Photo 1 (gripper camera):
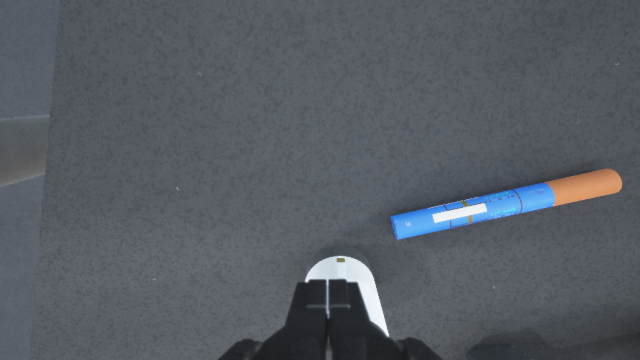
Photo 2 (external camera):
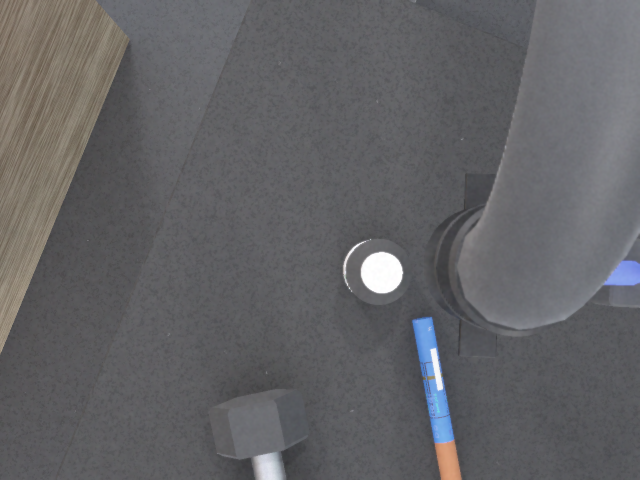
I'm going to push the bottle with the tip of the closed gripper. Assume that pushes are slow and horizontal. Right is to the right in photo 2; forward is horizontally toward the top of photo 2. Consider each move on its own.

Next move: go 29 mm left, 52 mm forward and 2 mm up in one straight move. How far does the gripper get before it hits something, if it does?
All the way

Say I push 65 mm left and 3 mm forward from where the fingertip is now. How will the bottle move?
It starts to tip over.

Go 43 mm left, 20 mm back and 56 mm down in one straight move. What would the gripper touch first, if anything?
The bottle

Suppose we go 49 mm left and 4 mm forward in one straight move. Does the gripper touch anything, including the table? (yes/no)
yes

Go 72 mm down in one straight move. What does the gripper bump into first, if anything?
Nothing
